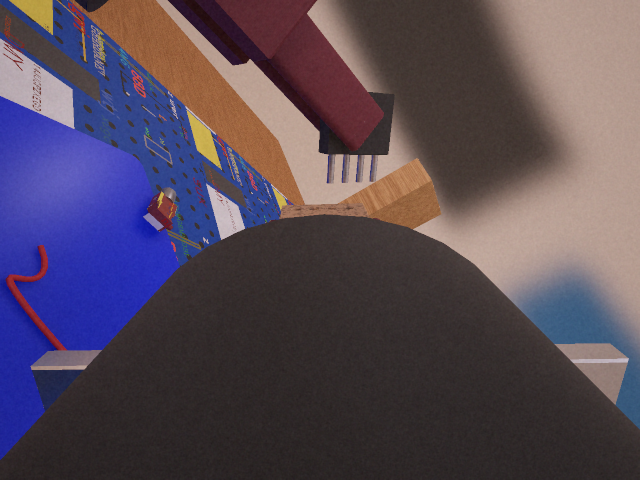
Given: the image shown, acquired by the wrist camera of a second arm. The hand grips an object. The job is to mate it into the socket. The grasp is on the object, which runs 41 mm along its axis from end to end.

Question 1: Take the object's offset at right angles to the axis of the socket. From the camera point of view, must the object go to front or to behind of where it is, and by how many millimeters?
To front, 15 mm

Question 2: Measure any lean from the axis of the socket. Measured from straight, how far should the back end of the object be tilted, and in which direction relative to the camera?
4°, toward the camera

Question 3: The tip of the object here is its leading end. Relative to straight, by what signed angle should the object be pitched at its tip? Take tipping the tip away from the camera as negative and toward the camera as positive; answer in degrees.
-4°

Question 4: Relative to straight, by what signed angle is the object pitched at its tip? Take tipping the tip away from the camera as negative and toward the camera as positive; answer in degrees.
+4°

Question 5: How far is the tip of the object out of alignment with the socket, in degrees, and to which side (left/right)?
4 degrees, left

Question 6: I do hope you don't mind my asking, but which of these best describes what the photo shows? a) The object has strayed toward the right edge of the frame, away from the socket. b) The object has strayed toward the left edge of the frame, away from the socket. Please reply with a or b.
a

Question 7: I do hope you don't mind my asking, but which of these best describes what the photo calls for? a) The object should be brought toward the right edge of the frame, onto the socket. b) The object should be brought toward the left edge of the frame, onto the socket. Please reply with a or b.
b

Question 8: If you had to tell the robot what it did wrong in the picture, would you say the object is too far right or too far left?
I'd say it's too far right.
